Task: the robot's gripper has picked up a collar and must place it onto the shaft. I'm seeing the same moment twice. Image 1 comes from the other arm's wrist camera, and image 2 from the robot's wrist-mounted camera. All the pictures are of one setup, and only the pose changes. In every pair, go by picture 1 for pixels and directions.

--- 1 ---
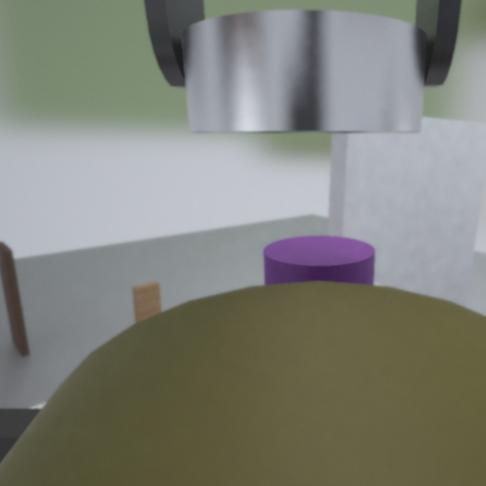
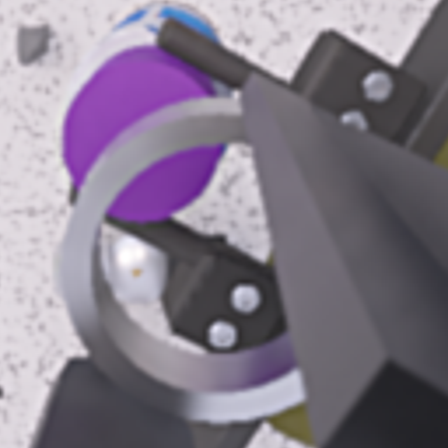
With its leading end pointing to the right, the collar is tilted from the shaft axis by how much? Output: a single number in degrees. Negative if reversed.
0.0

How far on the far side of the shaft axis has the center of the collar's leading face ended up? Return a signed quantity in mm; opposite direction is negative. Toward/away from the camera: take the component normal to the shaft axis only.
-15.1

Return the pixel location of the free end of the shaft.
[319, 248]

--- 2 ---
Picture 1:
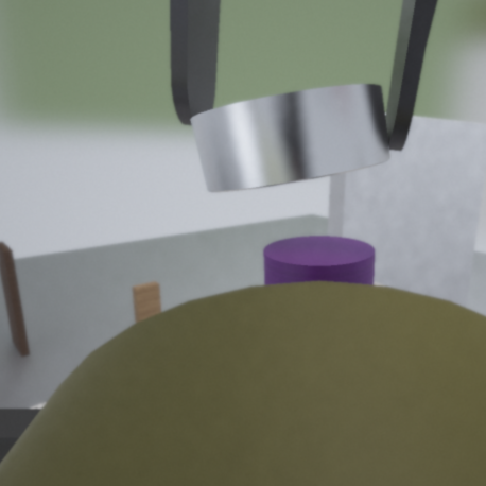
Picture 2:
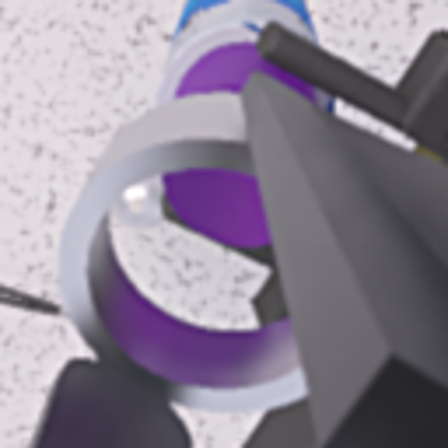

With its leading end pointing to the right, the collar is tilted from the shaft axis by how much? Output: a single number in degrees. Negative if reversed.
9.6

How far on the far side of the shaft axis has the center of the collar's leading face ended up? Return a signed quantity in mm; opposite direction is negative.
0.4

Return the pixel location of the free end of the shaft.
[319, 248]

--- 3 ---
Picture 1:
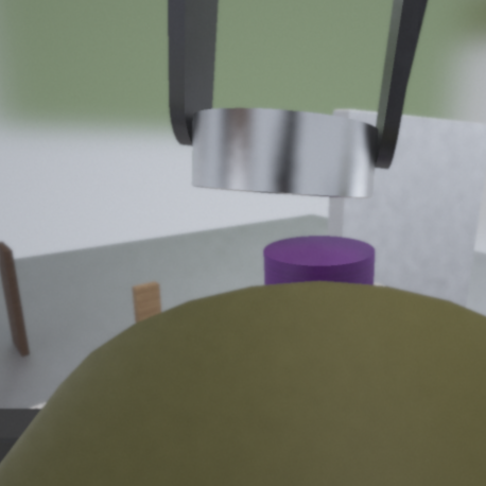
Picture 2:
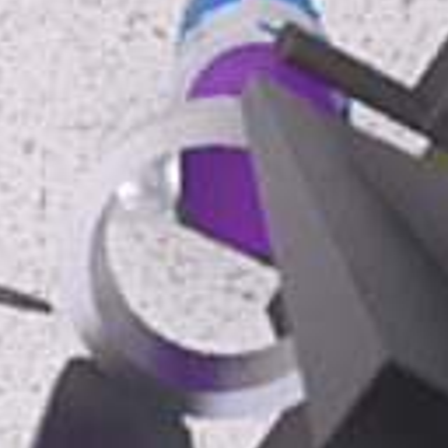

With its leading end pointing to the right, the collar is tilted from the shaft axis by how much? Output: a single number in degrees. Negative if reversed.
-4.1

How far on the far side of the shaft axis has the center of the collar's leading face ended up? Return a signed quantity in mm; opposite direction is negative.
2.6

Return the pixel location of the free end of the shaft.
[319, 248]

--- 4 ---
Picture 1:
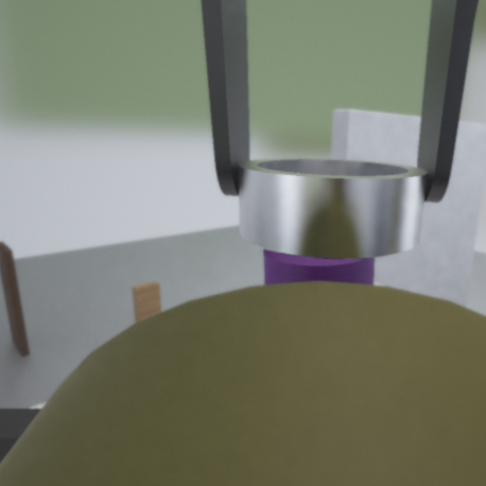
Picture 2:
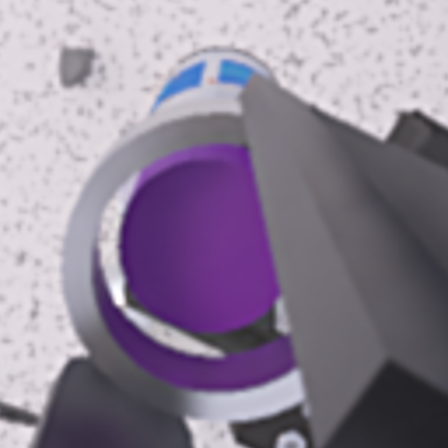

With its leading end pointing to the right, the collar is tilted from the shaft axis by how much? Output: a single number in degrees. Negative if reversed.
-2.2

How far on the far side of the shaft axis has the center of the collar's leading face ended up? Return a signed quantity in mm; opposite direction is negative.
-0.5

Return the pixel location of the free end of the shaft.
[319, 248]
